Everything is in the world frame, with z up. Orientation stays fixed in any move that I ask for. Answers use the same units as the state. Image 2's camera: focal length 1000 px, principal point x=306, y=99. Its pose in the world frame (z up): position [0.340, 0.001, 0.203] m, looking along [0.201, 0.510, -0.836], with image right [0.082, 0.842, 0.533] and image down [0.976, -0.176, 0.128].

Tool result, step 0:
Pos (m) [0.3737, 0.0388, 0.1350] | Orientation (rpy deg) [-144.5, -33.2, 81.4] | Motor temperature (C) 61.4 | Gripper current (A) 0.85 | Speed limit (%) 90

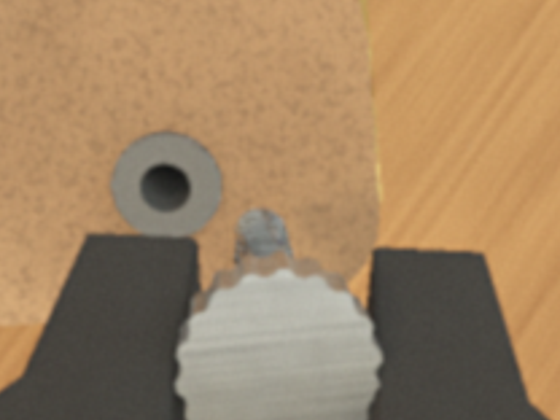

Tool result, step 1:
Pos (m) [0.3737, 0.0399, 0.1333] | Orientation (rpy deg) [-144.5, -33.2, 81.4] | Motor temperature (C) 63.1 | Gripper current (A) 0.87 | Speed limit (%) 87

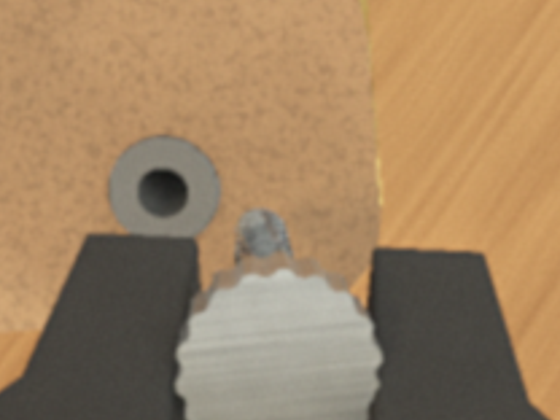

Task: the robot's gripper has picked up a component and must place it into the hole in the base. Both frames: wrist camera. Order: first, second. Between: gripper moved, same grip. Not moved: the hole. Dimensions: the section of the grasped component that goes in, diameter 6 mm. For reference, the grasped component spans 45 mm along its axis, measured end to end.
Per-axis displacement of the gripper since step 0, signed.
[0.0000, 0.0011, -0.0017]

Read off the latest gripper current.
0.87 A
